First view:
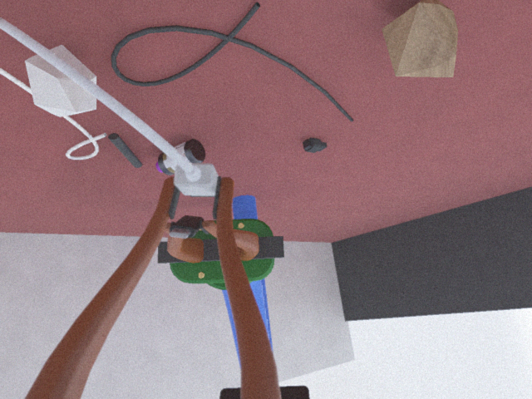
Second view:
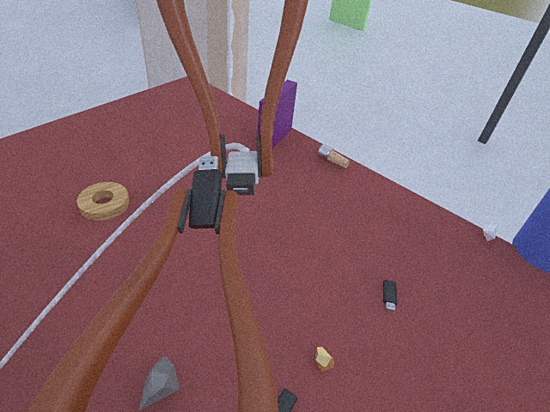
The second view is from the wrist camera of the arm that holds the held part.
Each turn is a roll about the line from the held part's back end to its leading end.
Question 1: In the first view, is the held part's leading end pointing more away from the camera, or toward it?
toward
